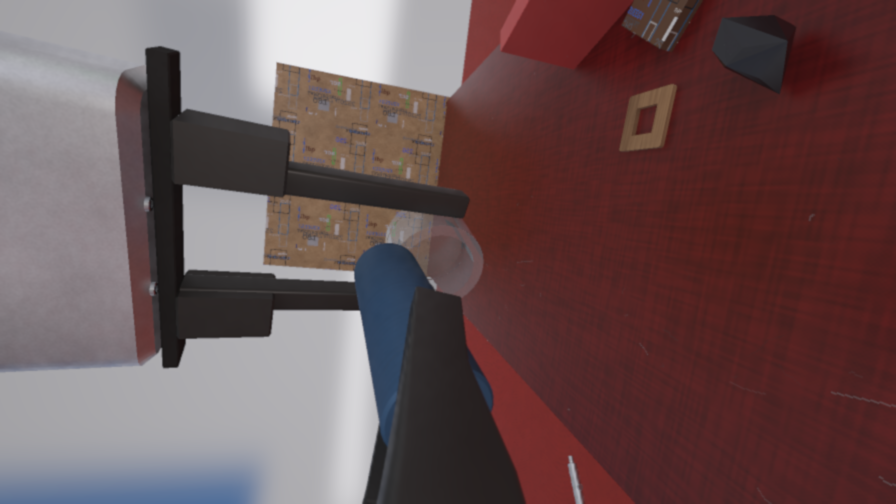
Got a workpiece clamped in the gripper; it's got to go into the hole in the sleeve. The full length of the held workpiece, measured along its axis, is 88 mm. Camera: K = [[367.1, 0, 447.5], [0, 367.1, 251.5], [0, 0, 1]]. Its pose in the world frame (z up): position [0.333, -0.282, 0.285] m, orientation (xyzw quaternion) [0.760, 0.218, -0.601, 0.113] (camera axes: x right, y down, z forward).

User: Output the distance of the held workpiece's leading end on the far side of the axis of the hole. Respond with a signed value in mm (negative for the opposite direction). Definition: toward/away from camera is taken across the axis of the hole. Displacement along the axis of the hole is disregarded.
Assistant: -6.8
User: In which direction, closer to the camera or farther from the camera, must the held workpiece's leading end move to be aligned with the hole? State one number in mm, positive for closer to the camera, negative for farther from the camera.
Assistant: -6.8
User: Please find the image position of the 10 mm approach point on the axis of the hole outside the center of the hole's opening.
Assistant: [442, 279]
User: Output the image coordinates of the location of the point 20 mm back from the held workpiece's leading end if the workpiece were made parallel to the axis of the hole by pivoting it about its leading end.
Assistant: [390, 298]
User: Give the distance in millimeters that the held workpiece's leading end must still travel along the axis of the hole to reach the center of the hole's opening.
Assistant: 2.2 mm
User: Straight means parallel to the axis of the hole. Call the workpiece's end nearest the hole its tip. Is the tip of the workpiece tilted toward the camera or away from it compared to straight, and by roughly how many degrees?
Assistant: Away from the camera, 5.6°
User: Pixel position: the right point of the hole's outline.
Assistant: [473, 258]
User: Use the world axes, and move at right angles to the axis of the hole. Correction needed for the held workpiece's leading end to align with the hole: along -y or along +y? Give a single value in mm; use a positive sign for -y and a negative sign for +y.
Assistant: -2.7
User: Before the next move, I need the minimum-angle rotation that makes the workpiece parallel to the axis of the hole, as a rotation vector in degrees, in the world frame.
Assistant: [0, -3, -7]
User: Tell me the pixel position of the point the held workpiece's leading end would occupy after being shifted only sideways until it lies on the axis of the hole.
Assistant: [439, 270]
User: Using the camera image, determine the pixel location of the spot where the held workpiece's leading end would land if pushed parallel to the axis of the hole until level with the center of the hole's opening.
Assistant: [386, 270]
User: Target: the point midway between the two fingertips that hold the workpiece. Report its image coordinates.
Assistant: [419, 351]
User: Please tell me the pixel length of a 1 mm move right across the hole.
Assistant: 2.1
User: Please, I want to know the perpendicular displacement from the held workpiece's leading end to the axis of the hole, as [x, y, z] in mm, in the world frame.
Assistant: [-1.1, 2.7, -24.7]
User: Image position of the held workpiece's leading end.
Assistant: [386, 273]
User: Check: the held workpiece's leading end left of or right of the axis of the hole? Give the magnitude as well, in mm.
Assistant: 23.9 mm left
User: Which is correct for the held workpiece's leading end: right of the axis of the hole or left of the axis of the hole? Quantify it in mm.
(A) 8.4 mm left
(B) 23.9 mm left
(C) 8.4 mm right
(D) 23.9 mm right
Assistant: B
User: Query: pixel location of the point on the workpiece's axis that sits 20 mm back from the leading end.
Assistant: [394, 292]
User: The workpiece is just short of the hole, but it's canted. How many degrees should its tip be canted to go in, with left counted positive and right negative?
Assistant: -5.7°
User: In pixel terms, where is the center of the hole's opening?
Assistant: [438, 268]
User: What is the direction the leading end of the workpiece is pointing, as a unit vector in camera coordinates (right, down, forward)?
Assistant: [-0.30, -0.36, 0.88]
